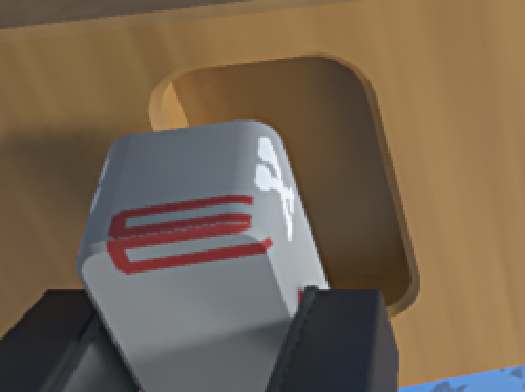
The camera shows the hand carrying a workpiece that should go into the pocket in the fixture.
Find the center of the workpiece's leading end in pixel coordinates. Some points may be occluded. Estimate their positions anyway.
(236, 249)

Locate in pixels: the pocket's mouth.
(298, 208)

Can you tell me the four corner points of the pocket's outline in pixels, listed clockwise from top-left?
(144, 80), (355, 54), (418, 308), (250, 337)

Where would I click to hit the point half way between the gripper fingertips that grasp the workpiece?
(231, 318)

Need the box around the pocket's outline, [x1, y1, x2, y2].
[144, 54, 418, 337]

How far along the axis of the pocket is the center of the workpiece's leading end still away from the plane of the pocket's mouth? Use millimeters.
6.9 mm

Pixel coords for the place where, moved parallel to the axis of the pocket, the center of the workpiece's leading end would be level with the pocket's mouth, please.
(240, 215)

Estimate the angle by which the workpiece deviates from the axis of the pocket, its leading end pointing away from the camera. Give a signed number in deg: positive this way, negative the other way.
0

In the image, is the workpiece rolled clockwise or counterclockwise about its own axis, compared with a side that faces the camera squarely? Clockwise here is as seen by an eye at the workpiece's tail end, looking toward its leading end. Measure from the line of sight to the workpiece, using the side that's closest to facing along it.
counterclockwise
